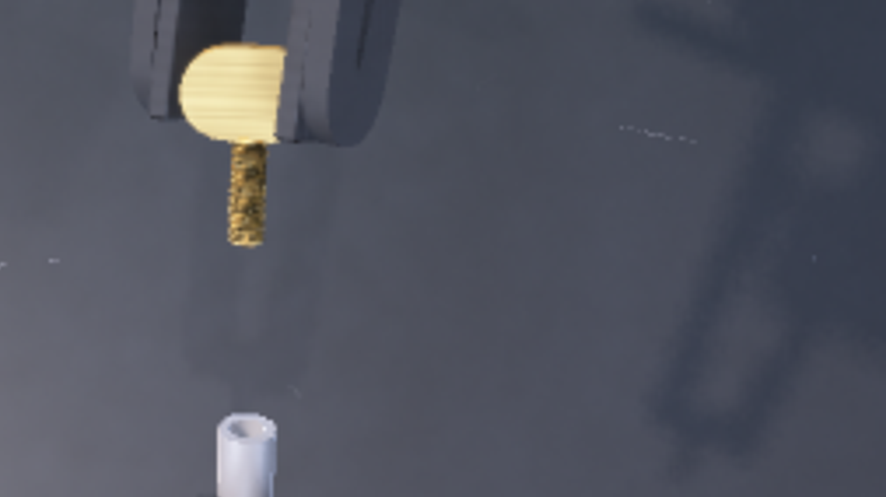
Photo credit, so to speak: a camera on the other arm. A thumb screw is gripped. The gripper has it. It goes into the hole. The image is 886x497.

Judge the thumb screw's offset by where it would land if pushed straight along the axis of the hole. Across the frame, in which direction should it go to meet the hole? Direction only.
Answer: right

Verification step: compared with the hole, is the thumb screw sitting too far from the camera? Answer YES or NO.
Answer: NO
